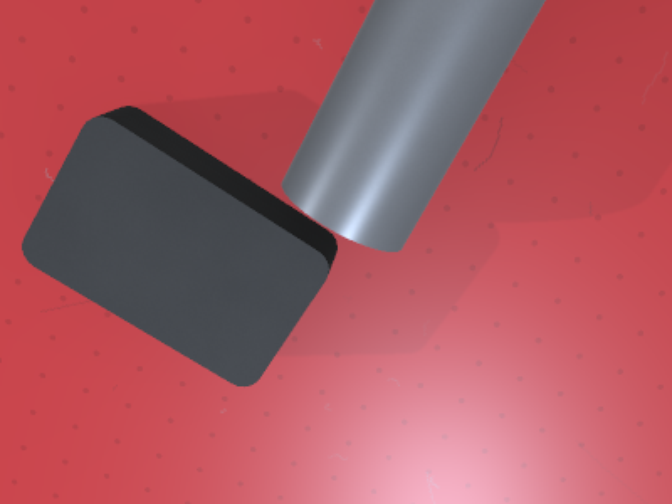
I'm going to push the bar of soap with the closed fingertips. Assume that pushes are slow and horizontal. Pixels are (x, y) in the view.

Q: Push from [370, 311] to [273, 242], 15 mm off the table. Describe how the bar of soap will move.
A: It slides, and turns counterclockwise by about 15° (seen from above).

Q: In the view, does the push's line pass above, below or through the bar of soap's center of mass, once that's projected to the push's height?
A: Above it

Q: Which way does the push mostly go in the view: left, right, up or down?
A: left
